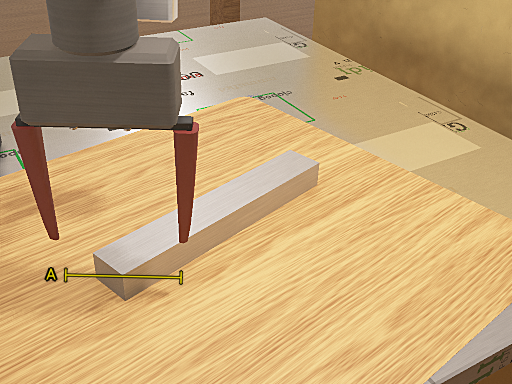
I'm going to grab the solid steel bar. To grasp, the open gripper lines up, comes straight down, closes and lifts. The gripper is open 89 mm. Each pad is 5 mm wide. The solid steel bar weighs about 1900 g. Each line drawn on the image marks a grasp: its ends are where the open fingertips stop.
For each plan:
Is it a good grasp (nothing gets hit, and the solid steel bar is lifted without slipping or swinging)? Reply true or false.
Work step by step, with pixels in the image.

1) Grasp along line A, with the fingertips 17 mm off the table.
Open fingertips: [65, 274] and [181, 277]
Way in: clear.
The fingers overlap it by 9 mm from their tips.
They meet a corner or a slope.
That's too steep for friction to hold.
Answer: false
